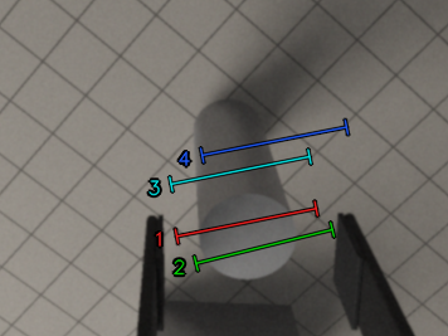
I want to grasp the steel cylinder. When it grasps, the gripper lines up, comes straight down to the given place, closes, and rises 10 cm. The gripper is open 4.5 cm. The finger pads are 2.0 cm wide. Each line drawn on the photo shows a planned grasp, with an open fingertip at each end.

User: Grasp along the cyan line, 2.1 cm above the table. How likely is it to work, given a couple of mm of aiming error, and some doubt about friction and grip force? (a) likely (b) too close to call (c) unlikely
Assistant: a
